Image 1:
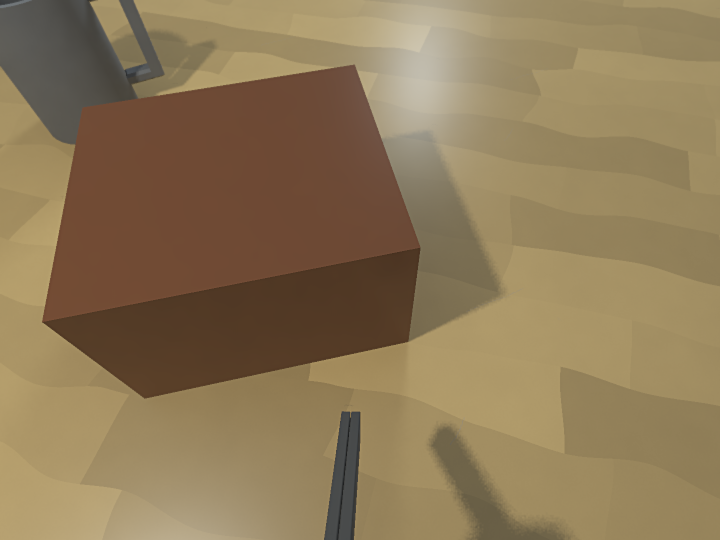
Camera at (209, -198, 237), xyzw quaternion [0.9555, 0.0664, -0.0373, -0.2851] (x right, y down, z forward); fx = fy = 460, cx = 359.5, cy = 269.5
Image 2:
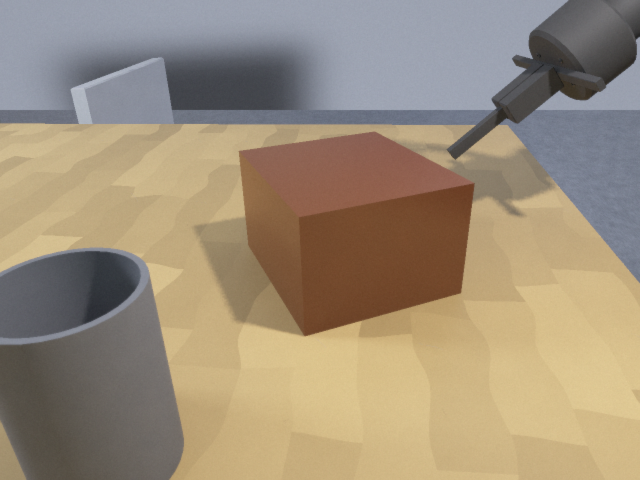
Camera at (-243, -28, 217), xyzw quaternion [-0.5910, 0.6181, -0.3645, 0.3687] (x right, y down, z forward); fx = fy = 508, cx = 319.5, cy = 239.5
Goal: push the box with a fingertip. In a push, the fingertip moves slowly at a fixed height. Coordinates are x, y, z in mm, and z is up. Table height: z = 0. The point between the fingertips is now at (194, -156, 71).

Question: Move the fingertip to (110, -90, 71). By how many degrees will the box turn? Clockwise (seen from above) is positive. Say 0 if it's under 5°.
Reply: 18
